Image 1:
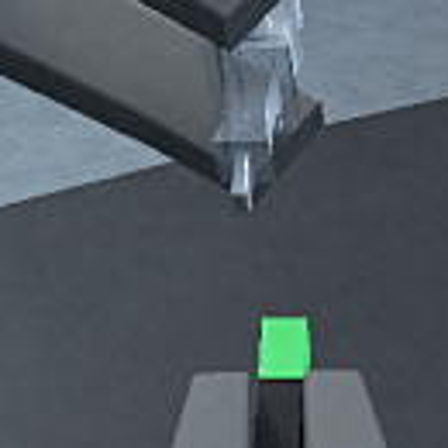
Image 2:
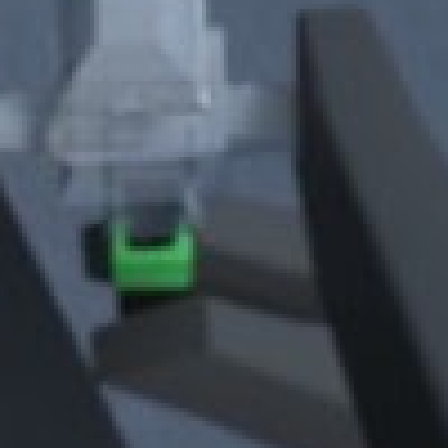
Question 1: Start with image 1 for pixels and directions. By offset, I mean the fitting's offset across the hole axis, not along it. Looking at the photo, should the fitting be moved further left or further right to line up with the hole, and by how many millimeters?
Further right, 7.0 mm
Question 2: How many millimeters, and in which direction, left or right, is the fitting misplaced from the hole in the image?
7.0 mm, left
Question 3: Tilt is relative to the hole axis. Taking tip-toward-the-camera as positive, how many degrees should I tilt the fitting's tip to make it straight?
-3 degrees
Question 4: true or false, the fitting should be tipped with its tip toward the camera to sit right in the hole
false
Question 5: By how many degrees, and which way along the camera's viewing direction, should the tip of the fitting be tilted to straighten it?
3° away from the camera
